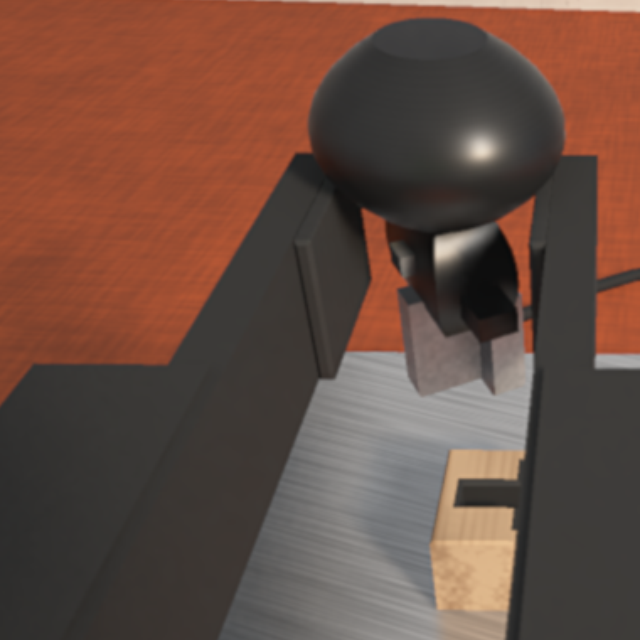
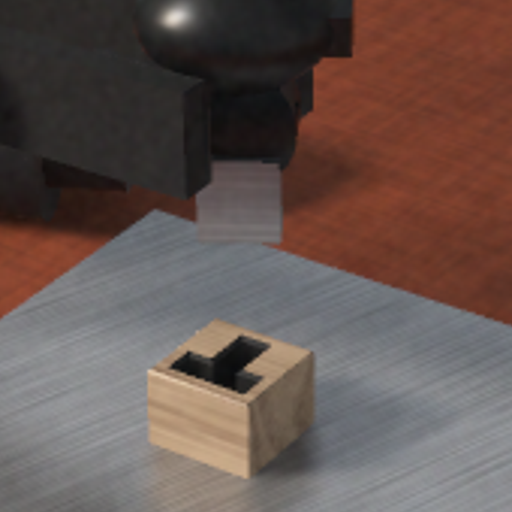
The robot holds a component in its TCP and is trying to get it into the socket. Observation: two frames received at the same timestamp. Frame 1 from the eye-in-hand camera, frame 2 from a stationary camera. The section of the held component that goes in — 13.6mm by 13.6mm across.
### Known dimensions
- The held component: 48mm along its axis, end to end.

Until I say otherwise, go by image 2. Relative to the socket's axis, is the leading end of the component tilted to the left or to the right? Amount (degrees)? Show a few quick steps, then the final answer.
Leading end at (242, 224)
30 mm back along its center line: (238, 60)
If it were straight, that would be at (241, 61)
The difference has a component of 2.7 px to the left
At about 6.23 px/mm, that's 2.7 / 6.23 = 0.4 mm
Its rear end leans asin(0.4 / 30) = 1° that way, so its leading end points to the right
Answer: right, 1°

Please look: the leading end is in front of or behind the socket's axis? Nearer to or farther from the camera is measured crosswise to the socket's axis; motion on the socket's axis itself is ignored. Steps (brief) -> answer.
Image 2: leading end at (242, 224), socket at (231, 360)
Image 1: leading end at (460, 374), socket at (506, 493)
Let g be the gap along the axis, d the offset away from image 2's camera, and s the offset to the right in image 2
s ≈ 2.2 mm
In image 2 it looks 22.2 mm out along the axis: 0.85 g + 0.53 d = 22.2
In image 1 it looks -5.3 mm across the axis (right is positive): -0.89 d - 0.45 s = -5.3
Solving: g = 23.1 mm, d = 4.8 mm
Answer: behind

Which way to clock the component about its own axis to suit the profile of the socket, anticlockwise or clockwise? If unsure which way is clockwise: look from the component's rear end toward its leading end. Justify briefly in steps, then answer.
Across its leading end, its midline runs from (203, 223) to (281, 225)
Matched to the socket, that would run from (210, 214) to (275, 234)
So it's rolled about 29° anticlockwise
Answer: clockwise

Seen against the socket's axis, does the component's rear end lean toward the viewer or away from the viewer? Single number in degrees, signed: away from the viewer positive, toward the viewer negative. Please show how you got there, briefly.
Leading end at (242, 224)
30 mm back along its center line: (238, 60)
If it were straight, that would be at (241, 61)
The difference has a component of 1.0 px away from the viewer
At about 2.78 px/mm, that's 1.0 / 2.78 = 0.4 mm
Its rear end leans asin(0.4 / 30) = 1° that way, so its leading end points toward the viewer
Answer: 1
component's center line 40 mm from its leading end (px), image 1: (435, 104)
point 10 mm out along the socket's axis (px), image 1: (503, 442)
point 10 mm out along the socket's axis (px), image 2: (230, 308)
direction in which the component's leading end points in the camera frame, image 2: [0.02, 0.89, 0.46]
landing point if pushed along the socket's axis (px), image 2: (244, 344)
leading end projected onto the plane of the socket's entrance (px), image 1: (471, 497)

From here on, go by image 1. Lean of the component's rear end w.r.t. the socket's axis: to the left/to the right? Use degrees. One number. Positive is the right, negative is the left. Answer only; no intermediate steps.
0

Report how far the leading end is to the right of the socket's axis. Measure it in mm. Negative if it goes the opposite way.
-5.3
